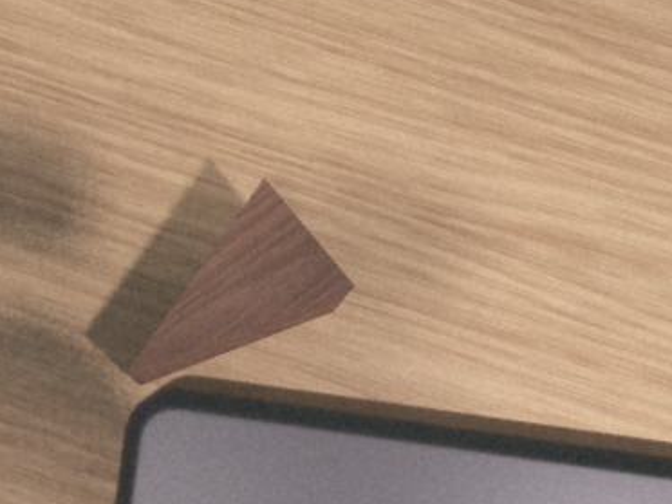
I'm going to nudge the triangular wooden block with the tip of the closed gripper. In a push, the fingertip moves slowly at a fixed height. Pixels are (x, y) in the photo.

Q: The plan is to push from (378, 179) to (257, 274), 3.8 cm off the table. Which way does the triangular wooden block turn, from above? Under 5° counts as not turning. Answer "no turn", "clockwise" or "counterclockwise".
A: no turn

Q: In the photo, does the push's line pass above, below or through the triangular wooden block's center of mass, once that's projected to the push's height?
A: Through it

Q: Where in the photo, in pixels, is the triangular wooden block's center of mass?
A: (246, 292)

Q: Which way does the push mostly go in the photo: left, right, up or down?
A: left
